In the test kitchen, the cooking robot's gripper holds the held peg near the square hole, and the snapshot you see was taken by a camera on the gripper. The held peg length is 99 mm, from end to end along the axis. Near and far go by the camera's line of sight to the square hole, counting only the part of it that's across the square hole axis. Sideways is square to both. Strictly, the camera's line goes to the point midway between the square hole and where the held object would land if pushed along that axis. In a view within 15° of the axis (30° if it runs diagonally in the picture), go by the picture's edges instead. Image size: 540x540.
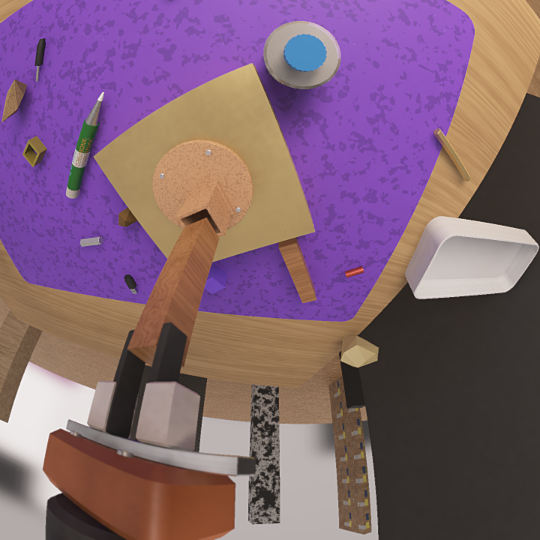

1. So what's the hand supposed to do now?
Tilt the held peg's rear end 2° right and 2° to the far side, pivoting on its leading end. Move the held peg 2.7 mm left and 2.4 mm to the near side. Then slide it straight in.
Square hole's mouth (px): [200, 226]
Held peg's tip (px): [202, 232]
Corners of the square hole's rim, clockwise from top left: [180, 219], [205, 209], [220, 233], [195, 242]
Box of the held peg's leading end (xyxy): [184, 217, 219, 246]
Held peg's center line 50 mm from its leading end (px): [181, 281]
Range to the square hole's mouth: 17.9 cm
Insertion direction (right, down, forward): [0.00, -0.70, 0.72]
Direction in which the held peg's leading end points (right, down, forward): [0.02, -0.66, 0.75]
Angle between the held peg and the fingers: 3°
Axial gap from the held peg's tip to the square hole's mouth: 3.1 mm
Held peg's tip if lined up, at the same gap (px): [199, 228]
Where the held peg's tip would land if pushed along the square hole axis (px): [202, 230]
